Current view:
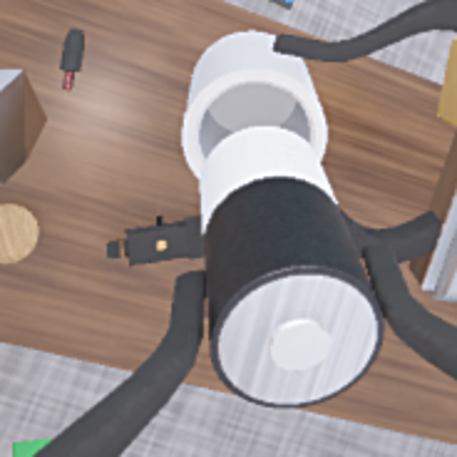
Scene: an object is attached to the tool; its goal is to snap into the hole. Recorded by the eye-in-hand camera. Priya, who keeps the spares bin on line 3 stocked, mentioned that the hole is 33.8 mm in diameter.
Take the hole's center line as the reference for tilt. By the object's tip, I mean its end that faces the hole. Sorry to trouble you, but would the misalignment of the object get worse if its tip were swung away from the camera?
No
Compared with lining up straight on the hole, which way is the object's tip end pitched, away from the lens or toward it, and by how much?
Toward the lens, 2.6°
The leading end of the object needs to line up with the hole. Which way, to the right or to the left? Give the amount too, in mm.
Left, 1 mm
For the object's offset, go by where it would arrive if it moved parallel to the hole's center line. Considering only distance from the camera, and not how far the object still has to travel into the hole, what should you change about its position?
Move it closer to the camera
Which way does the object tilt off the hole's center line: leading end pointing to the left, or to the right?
Left
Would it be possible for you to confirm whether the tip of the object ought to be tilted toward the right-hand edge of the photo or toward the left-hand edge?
It ought to be tilted toward the right-hand edge.
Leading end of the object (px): (261, 181)
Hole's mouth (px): (255, 137)
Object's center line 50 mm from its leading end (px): (289, 303)
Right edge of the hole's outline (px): (310, 132)
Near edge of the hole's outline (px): (250, 84)
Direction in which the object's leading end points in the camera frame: [-0.15, -0.35, 0.92]
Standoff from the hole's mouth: 22 mm
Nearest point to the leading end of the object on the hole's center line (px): (257, 169)
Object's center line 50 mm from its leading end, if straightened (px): (271, 296)
